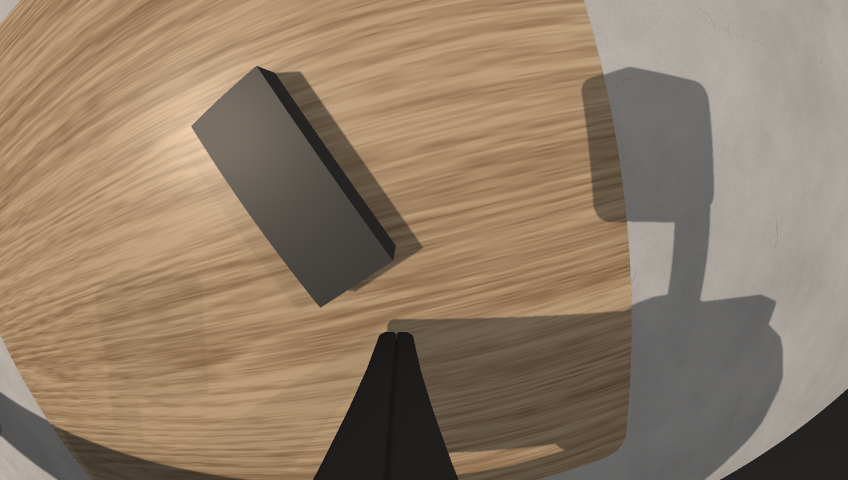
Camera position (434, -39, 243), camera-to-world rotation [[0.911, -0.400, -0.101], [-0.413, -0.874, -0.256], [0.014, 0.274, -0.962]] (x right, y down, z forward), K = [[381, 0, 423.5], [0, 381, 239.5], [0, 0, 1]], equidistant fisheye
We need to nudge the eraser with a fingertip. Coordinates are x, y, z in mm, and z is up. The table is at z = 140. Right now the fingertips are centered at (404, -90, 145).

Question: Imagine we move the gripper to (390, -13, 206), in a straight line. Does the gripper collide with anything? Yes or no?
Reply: No

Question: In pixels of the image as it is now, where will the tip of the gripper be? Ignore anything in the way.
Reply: (53, 128)

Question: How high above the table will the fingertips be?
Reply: 66 mm

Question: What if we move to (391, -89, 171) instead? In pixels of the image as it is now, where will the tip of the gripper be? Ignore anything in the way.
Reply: (342, 405)

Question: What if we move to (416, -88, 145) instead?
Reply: (431, 316)

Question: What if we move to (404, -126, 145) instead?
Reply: (443, 418)
